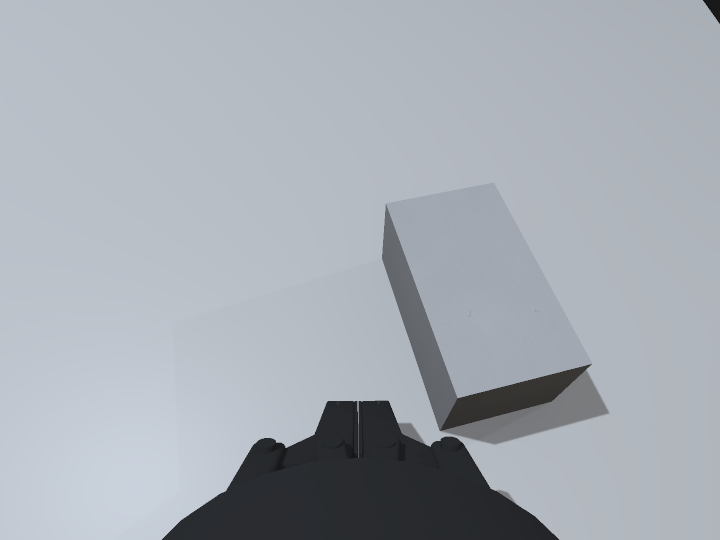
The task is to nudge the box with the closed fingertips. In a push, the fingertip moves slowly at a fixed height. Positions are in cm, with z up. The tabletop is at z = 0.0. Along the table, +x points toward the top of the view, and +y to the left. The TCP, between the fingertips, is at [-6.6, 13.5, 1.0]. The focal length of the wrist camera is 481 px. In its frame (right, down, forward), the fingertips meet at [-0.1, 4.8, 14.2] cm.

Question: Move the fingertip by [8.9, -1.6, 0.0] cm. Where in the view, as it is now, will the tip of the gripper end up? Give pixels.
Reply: [398, 202]

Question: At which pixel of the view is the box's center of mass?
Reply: [467, 301]

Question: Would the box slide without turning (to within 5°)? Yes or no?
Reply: No
